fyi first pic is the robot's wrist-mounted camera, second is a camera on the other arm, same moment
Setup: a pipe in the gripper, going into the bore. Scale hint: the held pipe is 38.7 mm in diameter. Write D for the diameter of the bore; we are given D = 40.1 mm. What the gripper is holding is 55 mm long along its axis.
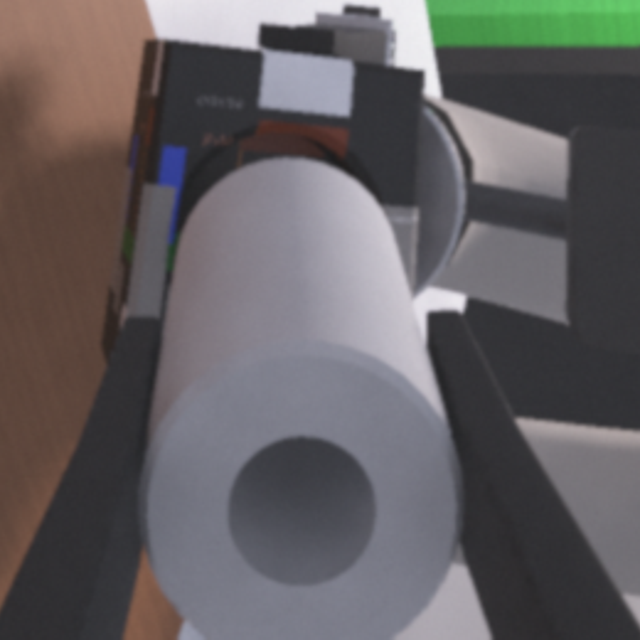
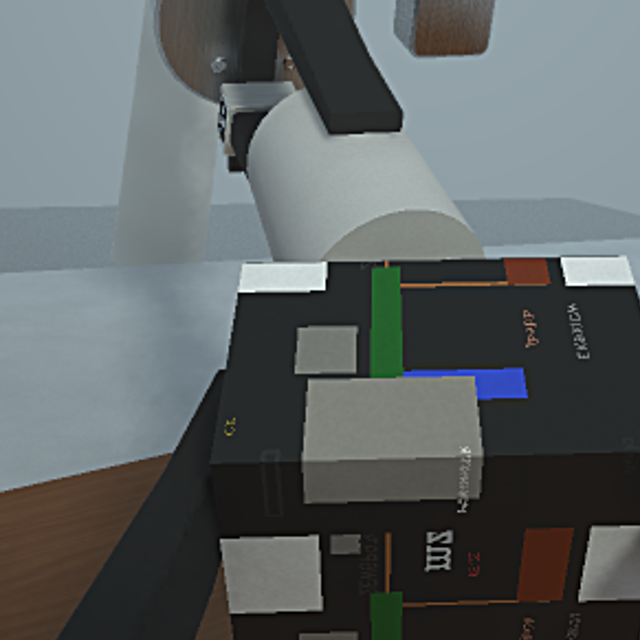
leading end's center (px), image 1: (287, 270)
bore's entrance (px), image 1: (279, 245)
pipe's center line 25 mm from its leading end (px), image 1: (292, 356)
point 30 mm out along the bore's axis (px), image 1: (327, 280)
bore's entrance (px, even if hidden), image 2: (405, 368)
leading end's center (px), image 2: (395, 300)
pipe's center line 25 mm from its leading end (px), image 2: (358, 222)
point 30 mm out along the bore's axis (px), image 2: (400, 231)
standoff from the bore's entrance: 16 mm
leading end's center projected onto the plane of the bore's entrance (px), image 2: (397, 378)
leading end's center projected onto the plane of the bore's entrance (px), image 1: (265, 252)
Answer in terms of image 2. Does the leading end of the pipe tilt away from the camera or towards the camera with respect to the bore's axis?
towards
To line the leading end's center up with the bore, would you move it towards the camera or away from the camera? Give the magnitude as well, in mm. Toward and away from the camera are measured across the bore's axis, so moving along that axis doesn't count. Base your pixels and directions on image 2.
3 mm towards
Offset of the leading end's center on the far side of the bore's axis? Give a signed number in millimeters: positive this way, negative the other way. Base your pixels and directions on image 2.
3
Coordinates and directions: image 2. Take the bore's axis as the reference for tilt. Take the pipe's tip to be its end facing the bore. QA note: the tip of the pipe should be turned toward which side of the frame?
Left
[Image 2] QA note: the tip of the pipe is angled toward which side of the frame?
Right
